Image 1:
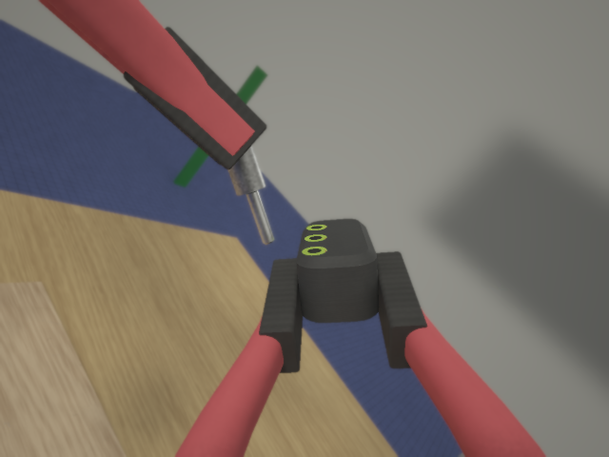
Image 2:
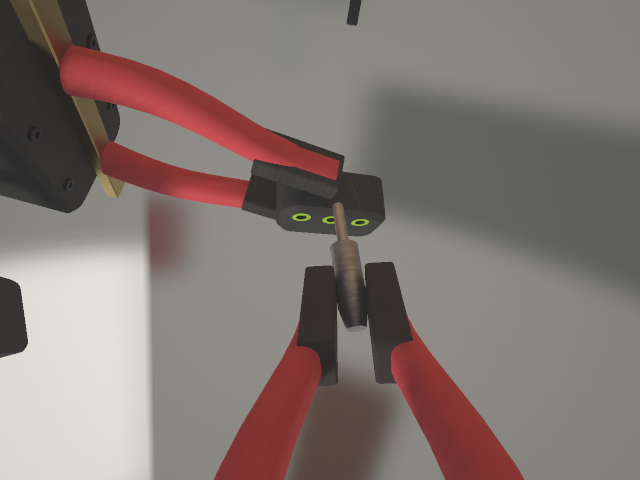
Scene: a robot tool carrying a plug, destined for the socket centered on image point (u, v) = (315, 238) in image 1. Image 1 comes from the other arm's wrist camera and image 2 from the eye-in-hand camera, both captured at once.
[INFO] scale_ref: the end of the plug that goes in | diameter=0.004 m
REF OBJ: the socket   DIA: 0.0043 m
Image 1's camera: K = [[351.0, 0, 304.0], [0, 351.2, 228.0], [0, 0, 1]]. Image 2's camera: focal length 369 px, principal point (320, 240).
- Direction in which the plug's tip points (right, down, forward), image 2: [-0.10, -0.85, 0.51]
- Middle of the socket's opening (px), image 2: (331, 219)
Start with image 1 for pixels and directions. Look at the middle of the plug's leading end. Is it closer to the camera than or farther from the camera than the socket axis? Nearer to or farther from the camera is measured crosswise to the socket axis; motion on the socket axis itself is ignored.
Closer
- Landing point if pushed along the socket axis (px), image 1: (269, 243)
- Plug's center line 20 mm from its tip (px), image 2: (344, 251)
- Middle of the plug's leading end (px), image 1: (269, 242)
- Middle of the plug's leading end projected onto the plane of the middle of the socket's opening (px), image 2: (337, 203)
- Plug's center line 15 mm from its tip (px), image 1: (254, 199)
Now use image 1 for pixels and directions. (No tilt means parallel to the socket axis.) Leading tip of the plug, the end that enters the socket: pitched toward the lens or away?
Toward the lens
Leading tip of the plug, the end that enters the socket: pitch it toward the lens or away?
Away
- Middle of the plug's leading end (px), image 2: (337, 204)
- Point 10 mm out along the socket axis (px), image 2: (332, 243)
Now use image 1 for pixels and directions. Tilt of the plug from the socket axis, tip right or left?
Right
